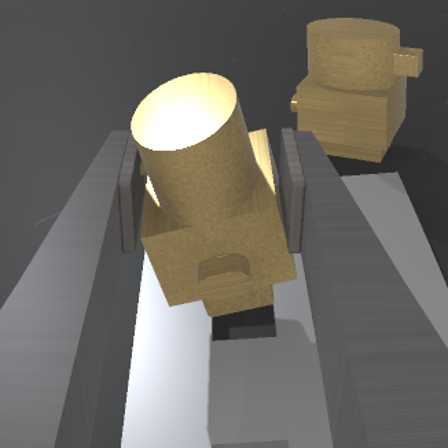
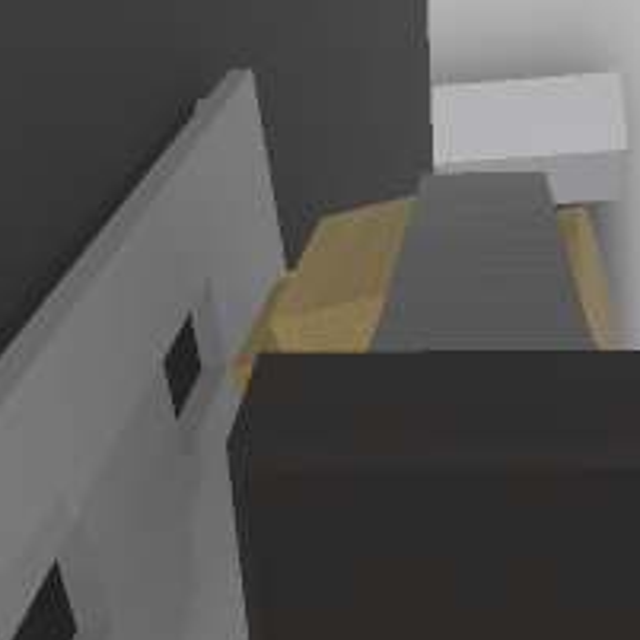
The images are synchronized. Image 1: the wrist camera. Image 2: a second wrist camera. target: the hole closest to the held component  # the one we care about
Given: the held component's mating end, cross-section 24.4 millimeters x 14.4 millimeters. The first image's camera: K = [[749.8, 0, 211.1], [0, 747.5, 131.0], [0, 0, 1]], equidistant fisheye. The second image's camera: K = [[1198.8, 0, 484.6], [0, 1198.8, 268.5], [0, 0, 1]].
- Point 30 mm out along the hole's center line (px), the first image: [234, 196]
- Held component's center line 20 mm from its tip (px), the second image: [416, 337]
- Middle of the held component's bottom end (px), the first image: [240, 276]
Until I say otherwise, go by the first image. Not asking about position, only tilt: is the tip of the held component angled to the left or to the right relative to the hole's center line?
Right
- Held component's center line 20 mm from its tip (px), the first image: [216, 206]
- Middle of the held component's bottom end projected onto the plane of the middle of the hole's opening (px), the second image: [193, 374]
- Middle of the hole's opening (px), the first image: [242, 304]
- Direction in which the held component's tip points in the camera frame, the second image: [-0.96, 0.22, 0.18]
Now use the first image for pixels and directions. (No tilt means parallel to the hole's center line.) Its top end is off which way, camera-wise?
Toward the camera.
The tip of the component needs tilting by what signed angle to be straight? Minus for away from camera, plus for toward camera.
+3°
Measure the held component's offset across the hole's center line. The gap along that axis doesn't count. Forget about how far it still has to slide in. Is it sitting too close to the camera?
Yes
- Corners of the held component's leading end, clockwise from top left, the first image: [210, 251], [266, 238], [273, 303], [211, 317]
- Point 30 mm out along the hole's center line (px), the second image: [421, 349]
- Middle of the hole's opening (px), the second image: [198, 364]
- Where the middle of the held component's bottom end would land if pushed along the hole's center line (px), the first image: [242, 311]
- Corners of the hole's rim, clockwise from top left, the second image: [209, 275], [227, 366], [185, 462], [162, 361]
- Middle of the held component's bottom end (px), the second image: [272, 369]
